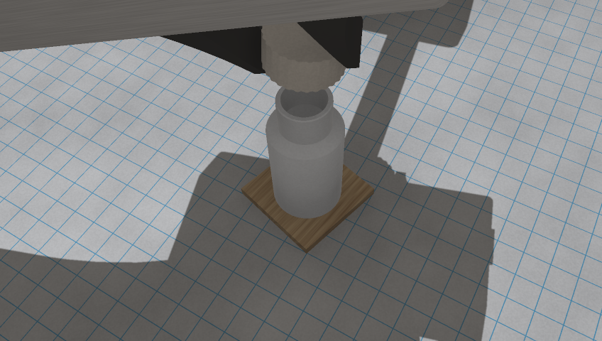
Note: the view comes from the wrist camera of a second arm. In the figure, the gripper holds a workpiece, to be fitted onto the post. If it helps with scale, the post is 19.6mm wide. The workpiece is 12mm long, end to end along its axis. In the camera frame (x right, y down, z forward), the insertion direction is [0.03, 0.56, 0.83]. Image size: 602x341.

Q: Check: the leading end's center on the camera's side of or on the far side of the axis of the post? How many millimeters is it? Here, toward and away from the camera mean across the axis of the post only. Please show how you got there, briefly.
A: Leading end at [303, 61], post at [304, 98]
Gap along the axis ≈ 16.3 mm
Pushed straight on, it lands at [305, 96]
Its miss has a component of 2.2 px away from the camera
Scale that way ≈ 2.25 px/mm
Offset = 2.2 / 2.25 = 1.0 mm
So: 1.0 mm to the far side

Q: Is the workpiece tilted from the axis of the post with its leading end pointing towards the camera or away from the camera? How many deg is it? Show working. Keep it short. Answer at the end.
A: Leading end at [303, 61]
10 mm back along its center line: [306, 36]
If it were straight, that would be at [303, 36]
The difference has a component of 0.4 px away from the camera
At about 2.34 px/mm, that's 0.4 / 2.34 = 0.2 mm
Its top leans asin(0.2 / 10) = 1° that way, so its leading end points towards the camera
So: 1° towards

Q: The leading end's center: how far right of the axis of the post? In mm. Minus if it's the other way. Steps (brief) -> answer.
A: Leading end at [303, 61], post at [304, 98]
Gap along the axis ≈ 16.3 mm
Pushed straight on, it lands at [305, 96]
Its miss has a component of 1.0 px right
Scale that way ≈ 2.99 px/mm
Offset = 1.0 / 2.99 = 0.3 mm
So: 0.3

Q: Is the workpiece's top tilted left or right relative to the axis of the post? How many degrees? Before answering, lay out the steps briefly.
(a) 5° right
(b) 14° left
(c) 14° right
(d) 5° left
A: Leading end at [303, 61]
10 mm back along its center line: [306, 36]
If it were straight, that would be at [303, 36]
The difference has a component of 3.0 px right
At about 3.39 px/mm, that's 3.0 / 3.39 = 0.9 mm
Its top leans asin(0.9 / 10) = 5° that way, so its leading end points left
So: a
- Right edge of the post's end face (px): [333, 97]
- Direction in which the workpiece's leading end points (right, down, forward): [-0.06, 0.57, 0.82]
